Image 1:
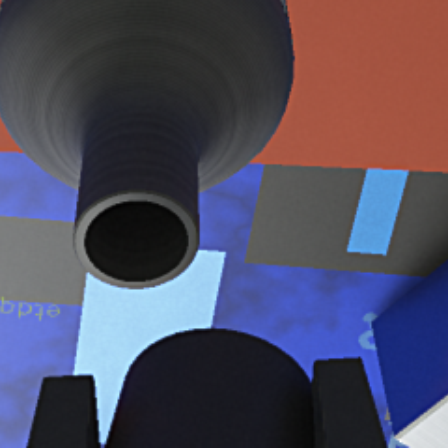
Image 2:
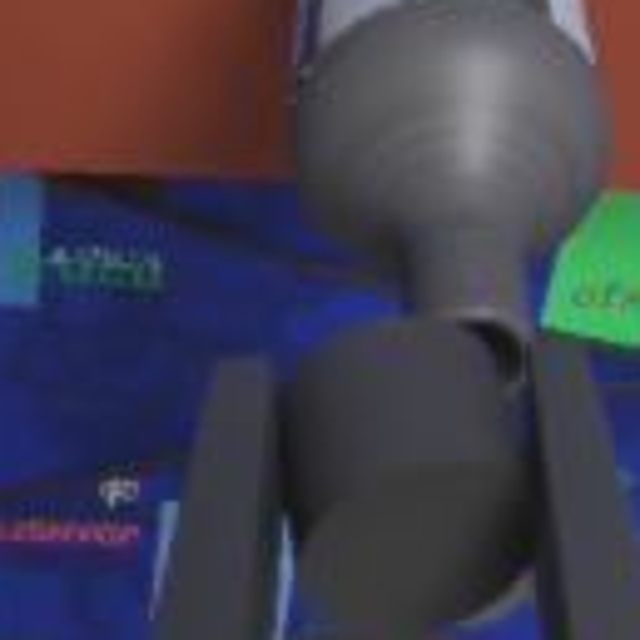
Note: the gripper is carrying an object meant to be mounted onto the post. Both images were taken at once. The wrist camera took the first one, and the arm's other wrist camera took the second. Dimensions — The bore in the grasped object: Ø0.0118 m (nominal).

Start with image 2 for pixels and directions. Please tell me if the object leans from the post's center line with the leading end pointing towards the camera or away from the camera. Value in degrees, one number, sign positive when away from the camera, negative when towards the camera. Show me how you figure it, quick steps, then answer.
If it were straight, the object would be seen about 46° from end-on
It's seen about 47° from end-on
Its back end leans 47 - 46 = 1° away from the camera, so its leading end points towards the camera
So: -1

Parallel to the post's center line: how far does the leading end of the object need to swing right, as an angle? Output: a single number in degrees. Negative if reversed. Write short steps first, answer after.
Leading end at (385, 398)
10 mm back along its center line: (412, 507)
If it were straight, that would be at (386, 510)
The difference has a component of 25.9 px right
At about 14.82 px/mm, that's 25.9 / 14.82 = 1.7 mm
Its back end leans asin(1.7 / 10) = 10° that way, so its leading end points left
So: 10

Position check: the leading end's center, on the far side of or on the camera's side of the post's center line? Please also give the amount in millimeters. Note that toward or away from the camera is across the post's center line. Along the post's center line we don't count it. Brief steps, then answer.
Image 2: leading end at (385, 398), post at (470, 362)
Image 1: leading end at (220, 400), post at (136, 242)
Let g be the gap along the axis, d the offset away from image 2's camera, and s the offset to the right in image 2
s ≈ -6.8 mm
In image 2 it looks 1.9 mm out along the axis: 0.71 g + 0.71 d + 0.03 s = 1.9
In image 1 it looks 13.2 mm out along the axis: 0.63 g - 0.78 d + 0.08 s = 13.2
Solving: g = 11.4 mm, d = -8.4 mm
So: 8.4 mm to the camera's side

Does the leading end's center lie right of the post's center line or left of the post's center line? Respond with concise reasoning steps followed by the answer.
Leading end at (385, 398), post at (470, 362)
Gap along the axis ≈ 11.4 mm
Pushed straight on, it lands at (384, 291)
Its miss has a component of 82.4 px left
Scale that way ≈ 12.11 px/mm
Offset = 82.4 / 12.11 = 6.8 mm
So: left
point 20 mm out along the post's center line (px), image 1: (128, 410)
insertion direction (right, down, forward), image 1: [-0.12, -0.46, 0.88]
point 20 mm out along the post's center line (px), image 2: (487, 567)
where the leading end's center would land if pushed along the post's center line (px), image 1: (216, 309)
